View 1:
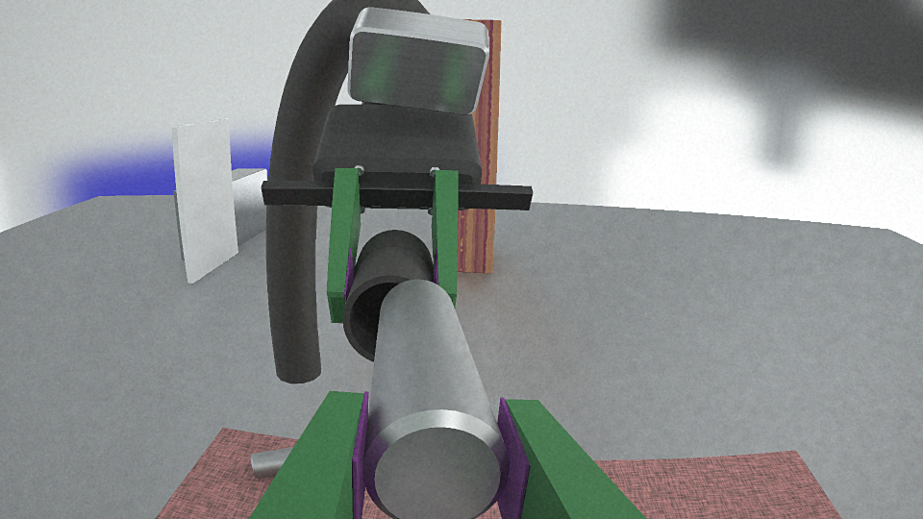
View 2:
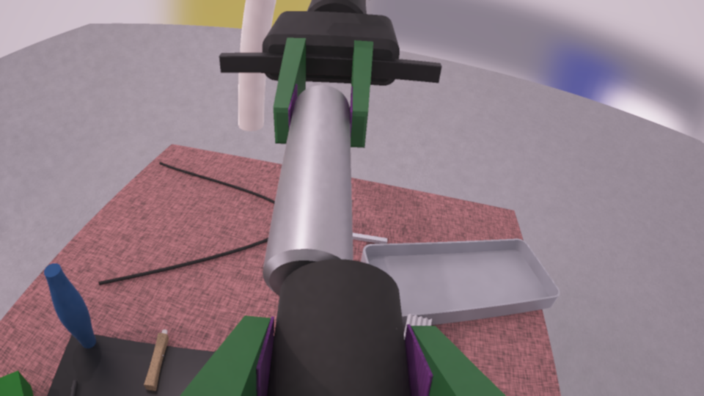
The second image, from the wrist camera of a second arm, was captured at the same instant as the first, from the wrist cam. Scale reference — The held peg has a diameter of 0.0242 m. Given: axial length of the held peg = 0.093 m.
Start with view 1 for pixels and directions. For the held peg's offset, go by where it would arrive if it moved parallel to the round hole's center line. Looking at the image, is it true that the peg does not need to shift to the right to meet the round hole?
Yes

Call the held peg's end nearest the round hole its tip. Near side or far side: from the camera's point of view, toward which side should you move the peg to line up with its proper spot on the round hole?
Far side

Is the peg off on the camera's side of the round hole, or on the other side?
the camera's side

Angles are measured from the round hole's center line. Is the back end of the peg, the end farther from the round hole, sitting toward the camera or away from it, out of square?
Toward the camera

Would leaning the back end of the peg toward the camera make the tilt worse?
Yes
